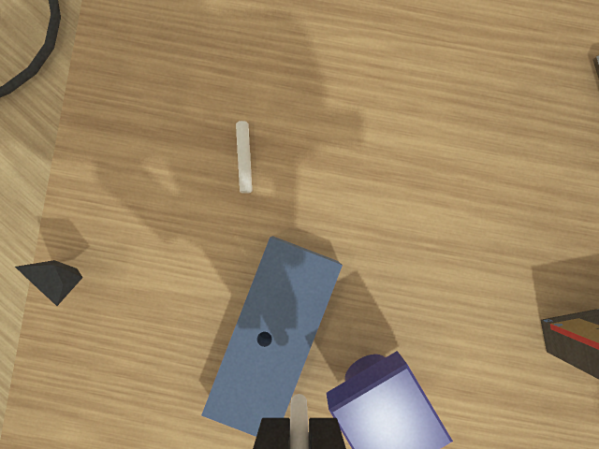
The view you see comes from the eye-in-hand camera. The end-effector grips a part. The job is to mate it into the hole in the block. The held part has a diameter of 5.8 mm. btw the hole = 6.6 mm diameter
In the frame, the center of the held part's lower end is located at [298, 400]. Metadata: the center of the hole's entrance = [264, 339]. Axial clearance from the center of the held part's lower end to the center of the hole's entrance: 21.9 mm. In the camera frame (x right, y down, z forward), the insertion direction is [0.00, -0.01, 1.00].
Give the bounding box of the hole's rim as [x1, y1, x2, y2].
[256, 331, 272, 346]

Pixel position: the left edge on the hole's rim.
[257, 338]

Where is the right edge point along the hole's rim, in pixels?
[272, 340]

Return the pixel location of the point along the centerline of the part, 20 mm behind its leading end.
[299, 439]

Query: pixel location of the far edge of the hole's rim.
[263, 346]

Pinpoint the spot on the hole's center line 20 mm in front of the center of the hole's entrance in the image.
[258, 359]

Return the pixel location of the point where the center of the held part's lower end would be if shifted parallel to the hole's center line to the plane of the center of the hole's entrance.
[299, 372]

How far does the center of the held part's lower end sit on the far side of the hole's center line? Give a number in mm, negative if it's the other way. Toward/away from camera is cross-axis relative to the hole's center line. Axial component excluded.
12.1

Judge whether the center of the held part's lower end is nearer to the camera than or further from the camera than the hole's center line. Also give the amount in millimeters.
Further, 12.1 mm

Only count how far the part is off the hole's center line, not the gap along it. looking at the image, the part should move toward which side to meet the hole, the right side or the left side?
the left side

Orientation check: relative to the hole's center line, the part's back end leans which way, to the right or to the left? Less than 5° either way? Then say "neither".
neither
